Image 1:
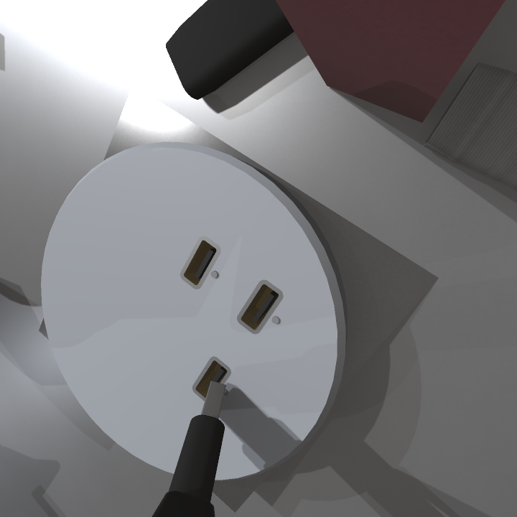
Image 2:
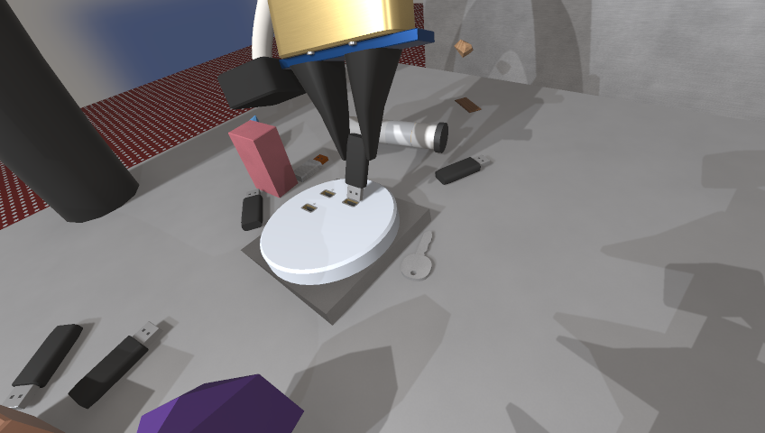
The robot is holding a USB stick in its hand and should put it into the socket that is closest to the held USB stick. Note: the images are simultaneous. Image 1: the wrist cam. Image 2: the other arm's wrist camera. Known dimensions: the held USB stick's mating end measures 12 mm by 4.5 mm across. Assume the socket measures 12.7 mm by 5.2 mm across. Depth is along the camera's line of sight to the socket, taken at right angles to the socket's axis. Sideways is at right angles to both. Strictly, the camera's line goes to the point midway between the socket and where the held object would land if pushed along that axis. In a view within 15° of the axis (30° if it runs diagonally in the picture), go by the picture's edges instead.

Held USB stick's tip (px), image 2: (354, 198)
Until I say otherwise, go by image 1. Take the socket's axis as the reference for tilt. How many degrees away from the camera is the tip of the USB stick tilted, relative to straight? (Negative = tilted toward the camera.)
-6°
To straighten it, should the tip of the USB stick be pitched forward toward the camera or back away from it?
The tip should be pitched back away from the camera.
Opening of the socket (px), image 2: (350, 202)
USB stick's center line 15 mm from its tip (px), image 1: (201, 448)
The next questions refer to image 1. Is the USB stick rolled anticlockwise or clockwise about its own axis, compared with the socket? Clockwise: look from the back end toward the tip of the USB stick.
Anticlockwise
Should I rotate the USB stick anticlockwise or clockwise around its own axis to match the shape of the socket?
Clockwise
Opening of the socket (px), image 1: (211, 380)
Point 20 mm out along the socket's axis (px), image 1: (170, 425)
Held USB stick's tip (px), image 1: (214, 396)
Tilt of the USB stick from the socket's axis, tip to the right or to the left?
Left
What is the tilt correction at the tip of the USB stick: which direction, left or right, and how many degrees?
Right, 21°
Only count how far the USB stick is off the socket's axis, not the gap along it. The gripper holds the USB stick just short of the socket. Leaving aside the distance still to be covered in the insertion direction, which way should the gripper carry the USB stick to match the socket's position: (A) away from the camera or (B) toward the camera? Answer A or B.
B
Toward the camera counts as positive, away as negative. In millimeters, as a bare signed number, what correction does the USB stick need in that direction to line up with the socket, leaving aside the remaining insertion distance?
1.6
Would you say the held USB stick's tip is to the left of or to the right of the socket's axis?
Right
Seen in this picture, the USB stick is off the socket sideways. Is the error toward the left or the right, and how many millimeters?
Toward the right, 3.7 mm
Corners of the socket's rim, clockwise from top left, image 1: (214, 359), (228, 370), (208, 400), (194, 389)
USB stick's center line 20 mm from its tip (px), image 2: (356, 174)
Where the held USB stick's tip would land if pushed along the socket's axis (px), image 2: (355, 200)
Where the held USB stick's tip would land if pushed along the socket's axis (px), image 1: (217, 392)
